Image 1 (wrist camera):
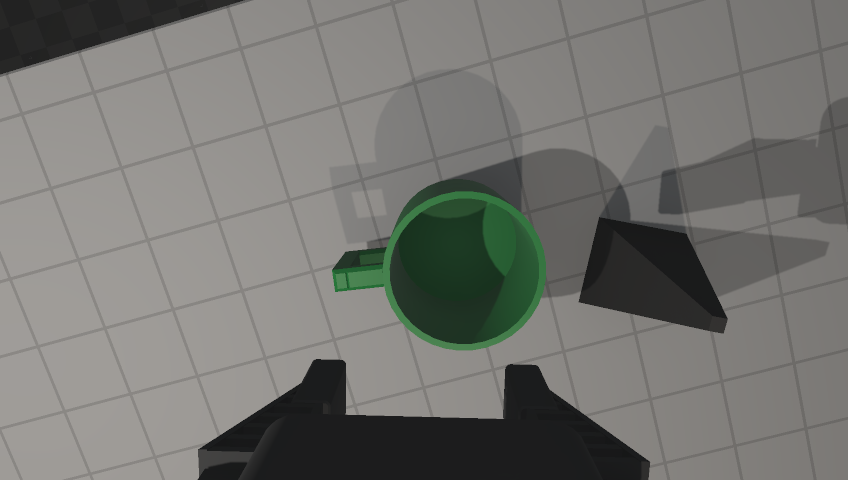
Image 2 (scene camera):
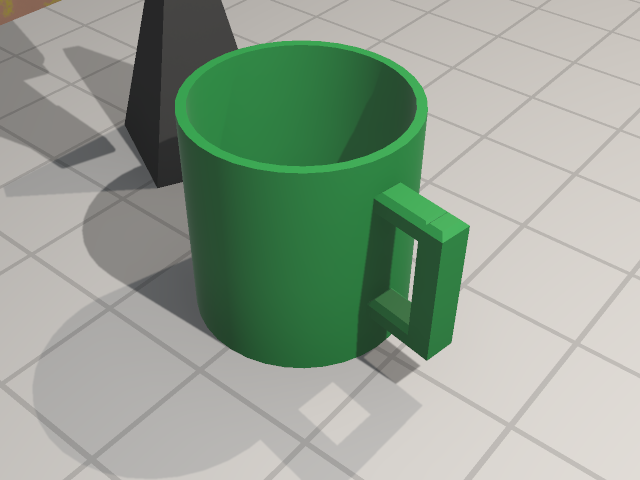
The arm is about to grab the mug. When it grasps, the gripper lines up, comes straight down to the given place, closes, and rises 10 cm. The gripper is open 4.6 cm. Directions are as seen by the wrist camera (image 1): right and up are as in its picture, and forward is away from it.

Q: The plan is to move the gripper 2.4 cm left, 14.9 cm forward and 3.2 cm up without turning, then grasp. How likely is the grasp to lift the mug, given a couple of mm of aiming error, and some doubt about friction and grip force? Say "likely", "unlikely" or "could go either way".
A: could go either way

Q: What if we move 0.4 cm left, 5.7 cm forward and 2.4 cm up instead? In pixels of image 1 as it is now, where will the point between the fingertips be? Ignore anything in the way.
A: (415, 291)

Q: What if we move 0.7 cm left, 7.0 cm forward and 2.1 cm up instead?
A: (408, 295)

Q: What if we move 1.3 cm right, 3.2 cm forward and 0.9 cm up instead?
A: (463, 341)

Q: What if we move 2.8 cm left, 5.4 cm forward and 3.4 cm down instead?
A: (353, 442)
